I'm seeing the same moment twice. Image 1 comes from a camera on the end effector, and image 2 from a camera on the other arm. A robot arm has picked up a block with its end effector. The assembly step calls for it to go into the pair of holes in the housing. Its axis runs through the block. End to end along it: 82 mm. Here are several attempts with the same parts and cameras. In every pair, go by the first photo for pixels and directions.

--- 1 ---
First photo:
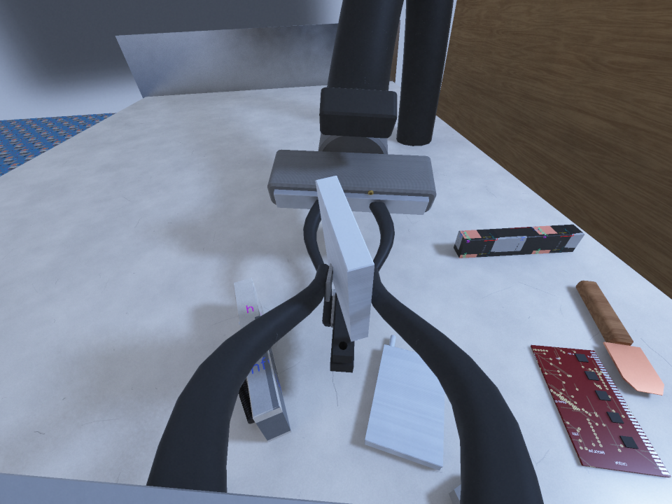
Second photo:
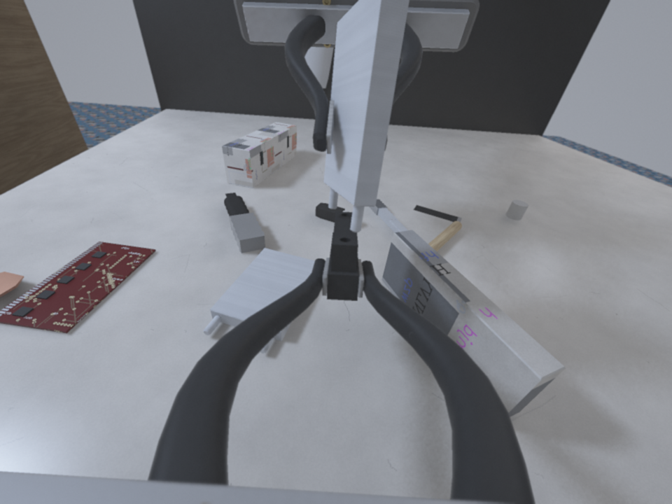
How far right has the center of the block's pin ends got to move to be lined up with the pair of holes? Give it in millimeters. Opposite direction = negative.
-1
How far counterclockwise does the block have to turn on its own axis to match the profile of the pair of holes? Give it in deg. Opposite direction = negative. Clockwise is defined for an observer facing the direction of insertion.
-18.8
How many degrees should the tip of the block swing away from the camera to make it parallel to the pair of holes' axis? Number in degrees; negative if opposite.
-2.6

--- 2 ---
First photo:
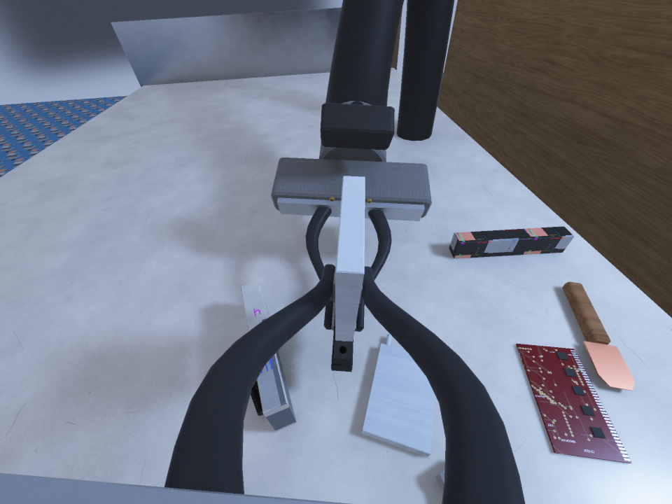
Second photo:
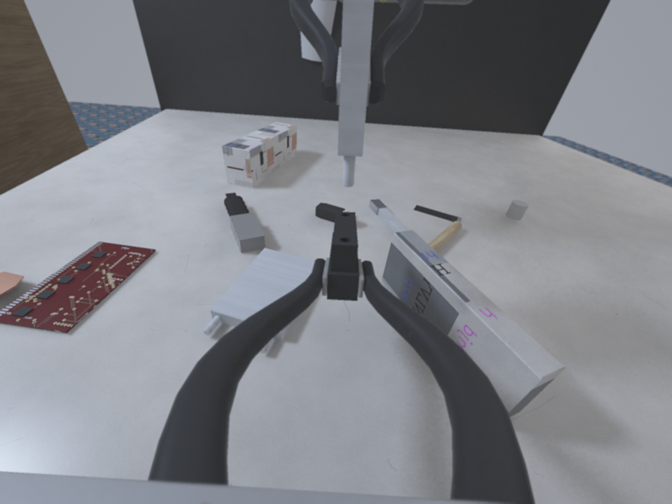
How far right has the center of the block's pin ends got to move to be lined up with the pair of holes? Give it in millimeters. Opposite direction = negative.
0
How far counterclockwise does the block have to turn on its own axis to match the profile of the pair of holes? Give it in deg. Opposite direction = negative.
0.0
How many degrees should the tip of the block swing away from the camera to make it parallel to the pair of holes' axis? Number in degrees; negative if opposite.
0.0

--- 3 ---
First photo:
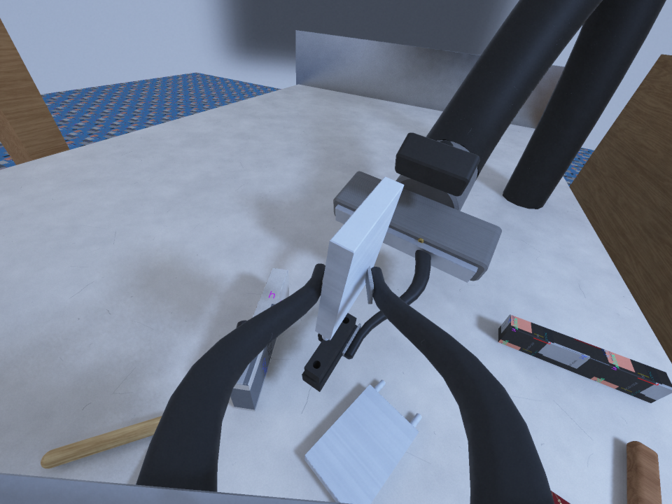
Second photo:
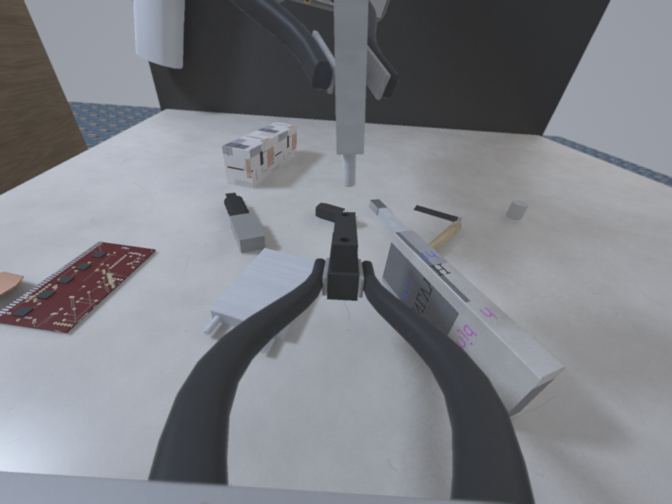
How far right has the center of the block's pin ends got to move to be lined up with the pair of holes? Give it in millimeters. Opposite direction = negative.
-4
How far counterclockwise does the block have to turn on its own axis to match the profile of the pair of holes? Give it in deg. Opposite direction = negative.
-1.9
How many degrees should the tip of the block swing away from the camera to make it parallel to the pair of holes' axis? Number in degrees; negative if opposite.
2.3

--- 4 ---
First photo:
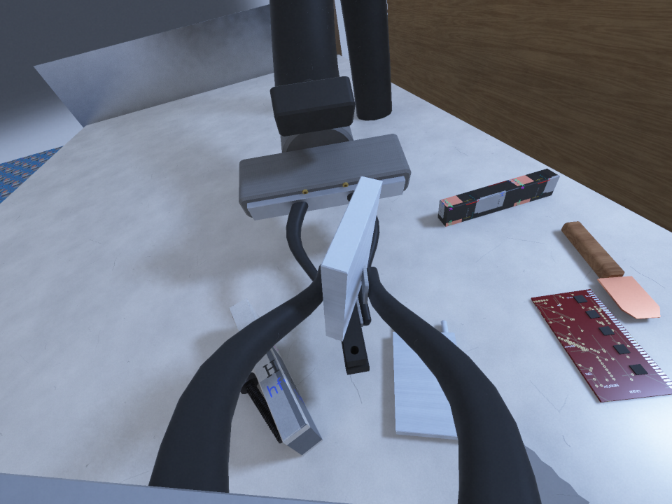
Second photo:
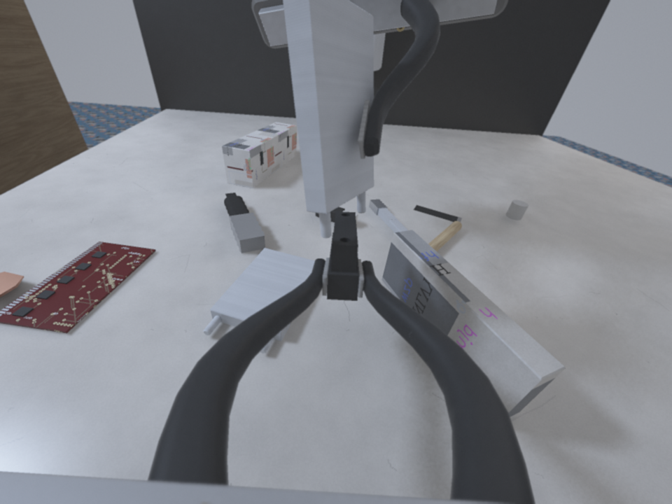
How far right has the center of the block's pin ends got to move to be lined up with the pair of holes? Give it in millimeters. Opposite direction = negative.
0
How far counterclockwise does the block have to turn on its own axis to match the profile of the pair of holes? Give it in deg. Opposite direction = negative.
27.6
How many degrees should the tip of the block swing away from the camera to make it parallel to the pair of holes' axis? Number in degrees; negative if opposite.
0.2

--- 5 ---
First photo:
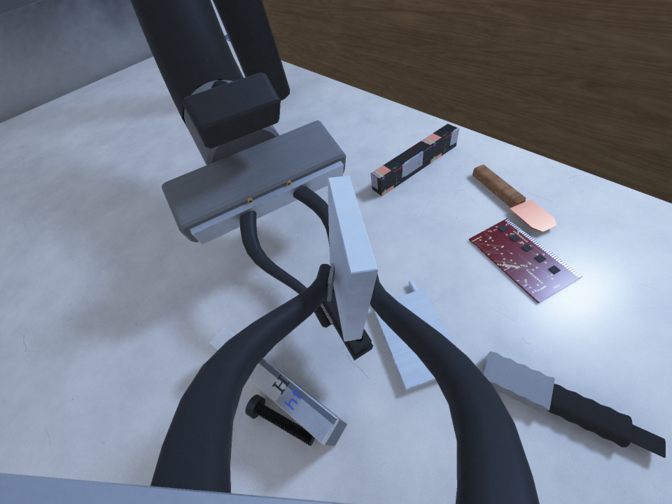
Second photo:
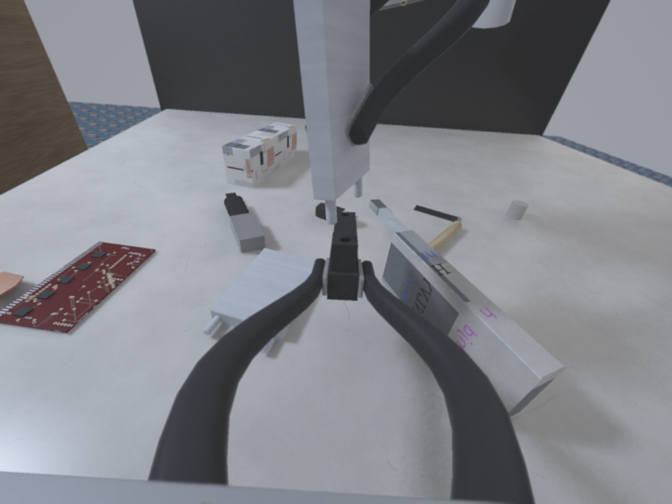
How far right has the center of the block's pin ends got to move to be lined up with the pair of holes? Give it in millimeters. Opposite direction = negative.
0
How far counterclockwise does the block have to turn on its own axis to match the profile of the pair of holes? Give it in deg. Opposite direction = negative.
20.6
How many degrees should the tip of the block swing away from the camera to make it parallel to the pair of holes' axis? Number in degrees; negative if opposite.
6.6
